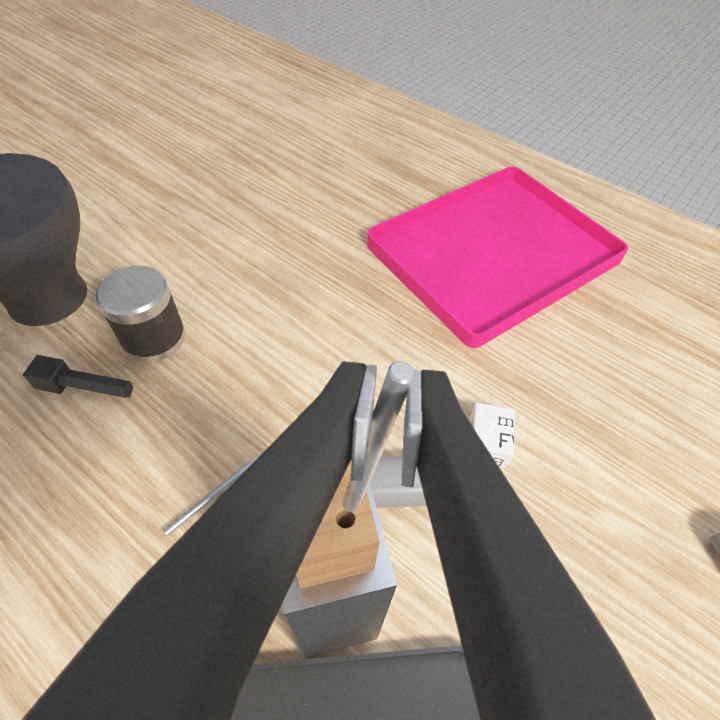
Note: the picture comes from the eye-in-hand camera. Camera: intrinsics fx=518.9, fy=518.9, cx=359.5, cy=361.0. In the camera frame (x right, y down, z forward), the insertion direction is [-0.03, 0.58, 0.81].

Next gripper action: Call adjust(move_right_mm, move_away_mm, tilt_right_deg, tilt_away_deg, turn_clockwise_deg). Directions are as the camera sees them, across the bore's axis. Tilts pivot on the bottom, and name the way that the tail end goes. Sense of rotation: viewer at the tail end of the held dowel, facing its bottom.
adjust(-1.5, 0.6, -8, -1, 0)

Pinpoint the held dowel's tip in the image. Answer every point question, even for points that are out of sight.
x=350, y=503

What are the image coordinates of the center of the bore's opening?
x=345, y=518

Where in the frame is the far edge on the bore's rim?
x=345, y=509

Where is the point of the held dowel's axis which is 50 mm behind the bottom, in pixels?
x=384, y=417

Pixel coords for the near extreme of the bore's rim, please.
x=345, y=527

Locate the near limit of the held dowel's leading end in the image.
x=350, y=510

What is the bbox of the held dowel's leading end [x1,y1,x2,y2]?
[343, 496, 358, 510]

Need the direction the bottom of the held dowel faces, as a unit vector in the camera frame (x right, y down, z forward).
[-0.16, 0.59, 0.79]

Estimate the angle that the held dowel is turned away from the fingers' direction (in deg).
61°

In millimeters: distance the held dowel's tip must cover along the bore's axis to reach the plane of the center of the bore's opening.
15 mm

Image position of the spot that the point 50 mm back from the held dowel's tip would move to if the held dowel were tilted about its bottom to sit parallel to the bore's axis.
x=354, y=419

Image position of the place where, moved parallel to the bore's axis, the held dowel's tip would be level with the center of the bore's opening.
x=350, y=520

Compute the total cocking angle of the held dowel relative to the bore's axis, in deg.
8°
